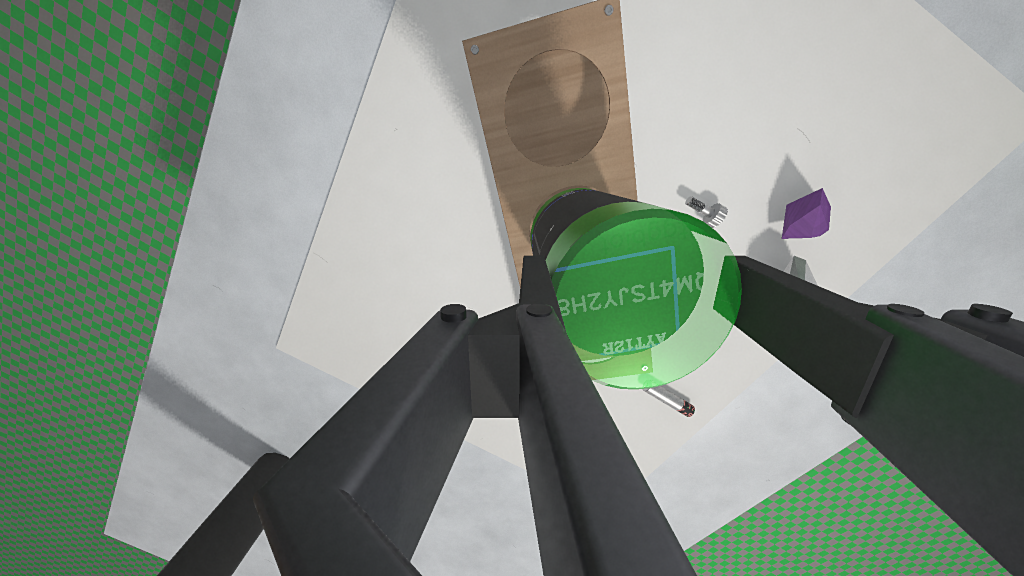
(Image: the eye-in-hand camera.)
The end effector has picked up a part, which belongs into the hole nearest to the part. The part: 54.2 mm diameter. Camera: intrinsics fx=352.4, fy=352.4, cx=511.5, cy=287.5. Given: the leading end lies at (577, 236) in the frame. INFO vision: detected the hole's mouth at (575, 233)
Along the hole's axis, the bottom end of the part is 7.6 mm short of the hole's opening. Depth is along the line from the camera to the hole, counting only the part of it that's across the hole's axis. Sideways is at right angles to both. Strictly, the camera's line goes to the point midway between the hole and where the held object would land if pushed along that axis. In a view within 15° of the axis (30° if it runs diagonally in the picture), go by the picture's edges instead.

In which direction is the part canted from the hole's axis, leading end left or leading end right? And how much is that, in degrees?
6 degrees left

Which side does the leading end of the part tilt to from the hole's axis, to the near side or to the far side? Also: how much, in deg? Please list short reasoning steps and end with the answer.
Leading end at (577, 236)
50 mm back along its center line: (595, 256)
If it were straight, that would be at (587, 265)
The difference has a component of 5.2 px to the near side
At about 2.1 px/mm, that's 5.2 / 2.1 = 2.5 mm
Its rear end leans asin(2.5 / 50) = 3° that way, so its leading end points to the far side
So: 3 degrees to the far side

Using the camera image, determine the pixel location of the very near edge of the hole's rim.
(560, 189)

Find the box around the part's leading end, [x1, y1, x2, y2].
[533, 191, 620, 277]

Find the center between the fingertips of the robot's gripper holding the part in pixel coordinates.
(630, 283)

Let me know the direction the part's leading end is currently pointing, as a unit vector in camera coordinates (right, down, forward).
[0.01, -0.32, 0.95]

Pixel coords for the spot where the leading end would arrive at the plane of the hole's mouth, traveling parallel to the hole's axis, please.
(575, 232)
